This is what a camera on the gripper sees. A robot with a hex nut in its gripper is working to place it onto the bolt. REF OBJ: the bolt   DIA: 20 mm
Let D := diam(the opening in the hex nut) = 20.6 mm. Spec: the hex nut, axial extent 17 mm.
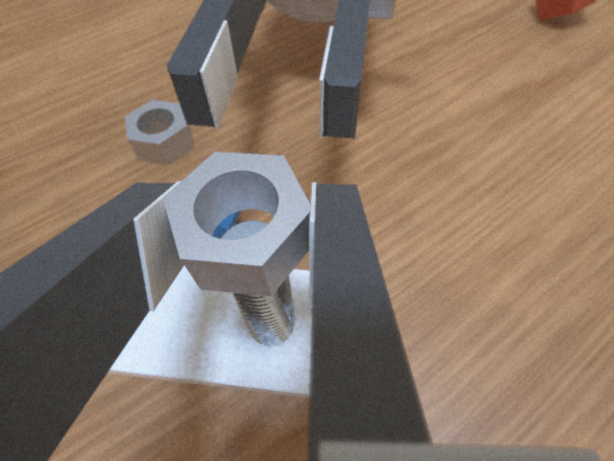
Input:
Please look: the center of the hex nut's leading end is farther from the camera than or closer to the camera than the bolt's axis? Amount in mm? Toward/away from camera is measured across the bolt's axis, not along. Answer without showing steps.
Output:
0 mm

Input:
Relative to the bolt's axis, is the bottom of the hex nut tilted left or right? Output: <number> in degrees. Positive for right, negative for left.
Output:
1

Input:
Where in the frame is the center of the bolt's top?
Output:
(250, 247)

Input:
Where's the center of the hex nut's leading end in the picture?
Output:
(248, 239)

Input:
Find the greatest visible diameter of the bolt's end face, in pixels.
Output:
64

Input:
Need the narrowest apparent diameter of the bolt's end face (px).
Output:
54

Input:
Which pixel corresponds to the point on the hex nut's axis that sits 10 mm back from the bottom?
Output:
(241, 219)

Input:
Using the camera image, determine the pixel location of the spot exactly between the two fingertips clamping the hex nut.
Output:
(248, 221)

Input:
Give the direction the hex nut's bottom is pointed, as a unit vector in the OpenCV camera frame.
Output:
[0.05, 0.54, 0.84]

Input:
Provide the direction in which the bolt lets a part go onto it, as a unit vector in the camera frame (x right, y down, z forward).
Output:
[0.02, 0.54, 0.84]

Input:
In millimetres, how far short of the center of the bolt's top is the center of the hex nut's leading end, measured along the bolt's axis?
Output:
4 mm

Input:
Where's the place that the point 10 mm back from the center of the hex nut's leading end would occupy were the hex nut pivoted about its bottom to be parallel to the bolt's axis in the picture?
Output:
(242, 219)

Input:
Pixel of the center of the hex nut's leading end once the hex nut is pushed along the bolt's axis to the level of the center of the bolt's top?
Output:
(250, 247)
